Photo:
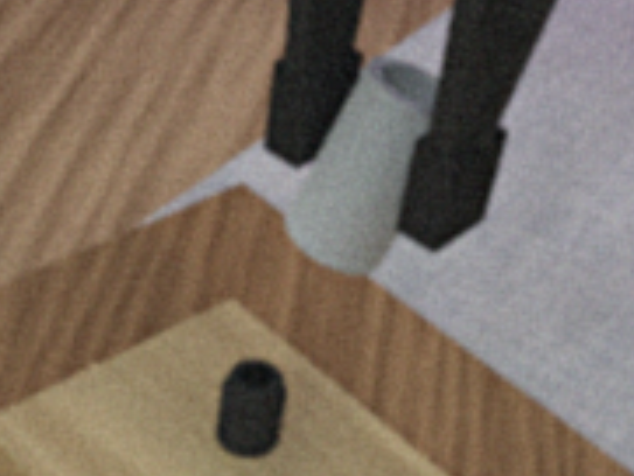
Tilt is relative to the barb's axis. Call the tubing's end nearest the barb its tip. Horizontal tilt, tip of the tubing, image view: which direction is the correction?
Right

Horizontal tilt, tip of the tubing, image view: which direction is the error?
Left

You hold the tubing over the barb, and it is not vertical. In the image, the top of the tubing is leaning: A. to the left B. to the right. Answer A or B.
B

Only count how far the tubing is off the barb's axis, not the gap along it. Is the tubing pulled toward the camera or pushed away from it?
pushed

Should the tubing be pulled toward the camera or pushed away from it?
pulled

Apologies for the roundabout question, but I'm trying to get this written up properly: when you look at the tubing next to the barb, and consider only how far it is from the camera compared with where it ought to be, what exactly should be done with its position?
Move it closer to the camera

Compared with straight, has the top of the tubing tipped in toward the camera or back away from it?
It has tipped 7.0 degrees back away from the camera.

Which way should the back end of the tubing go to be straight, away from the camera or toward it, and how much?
Toward the camera, 7.0 degrees.

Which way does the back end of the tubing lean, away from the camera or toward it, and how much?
Away from the camera, 7.0 degrees.

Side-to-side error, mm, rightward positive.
8.7 mm

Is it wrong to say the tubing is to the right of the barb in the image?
No

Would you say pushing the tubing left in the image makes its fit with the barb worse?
No
